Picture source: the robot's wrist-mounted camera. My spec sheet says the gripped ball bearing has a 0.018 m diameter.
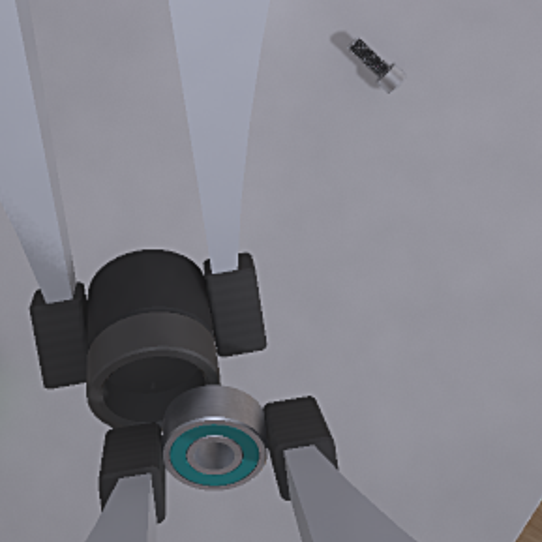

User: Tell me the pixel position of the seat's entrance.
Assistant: (154, 393)
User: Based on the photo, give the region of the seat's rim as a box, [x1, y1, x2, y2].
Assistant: [102, 359, 205, 425]
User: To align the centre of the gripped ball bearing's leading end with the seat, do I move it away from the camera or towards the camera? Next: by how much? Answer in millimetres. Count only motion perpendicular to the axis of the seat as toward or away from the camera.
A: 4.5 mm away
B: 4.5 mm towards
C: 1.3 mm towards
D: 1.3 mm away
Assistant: B
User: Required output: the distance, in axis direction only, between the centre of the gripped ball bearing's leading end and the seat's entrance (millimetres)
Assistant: 4.1 mm
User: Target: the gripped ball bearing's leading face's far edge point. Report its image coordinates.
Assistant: (216, 457)
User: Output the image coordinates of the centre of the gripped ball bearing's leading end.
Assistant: (214, 422)
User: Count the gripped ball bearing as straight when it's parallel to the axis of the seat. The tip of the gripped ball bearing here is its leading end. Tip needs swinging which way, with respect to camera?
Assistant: Toward the camera.
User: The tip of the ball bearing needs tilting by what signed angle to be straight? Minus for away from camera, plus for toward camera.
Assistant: +6°
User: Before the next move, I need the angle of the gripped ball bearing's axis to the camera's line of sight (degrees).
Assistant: 51°
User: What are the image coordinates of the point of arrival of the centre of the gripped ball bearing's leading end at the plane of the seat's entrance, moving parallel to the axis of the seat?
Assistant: (211, 401)
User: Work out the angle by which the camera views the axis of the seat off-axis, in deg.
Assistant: 54°
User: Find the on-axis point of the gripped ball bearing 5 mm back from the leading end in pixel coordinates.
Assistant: (214, 447)
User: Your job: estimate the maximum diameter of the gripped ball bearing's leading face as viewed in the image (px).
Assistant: 102 px
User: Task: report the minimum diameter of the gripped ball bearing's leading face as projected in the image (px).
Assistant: 71 px
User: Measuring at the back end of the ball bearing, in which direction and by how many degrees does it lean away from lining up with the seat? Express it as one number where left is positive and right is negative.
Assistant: +7°
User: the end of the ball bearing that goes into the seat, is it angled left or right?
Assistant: right
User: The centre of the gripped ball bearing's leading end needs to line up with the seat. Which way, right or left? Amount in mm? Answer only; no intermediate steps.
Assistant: left, 9.9 mm
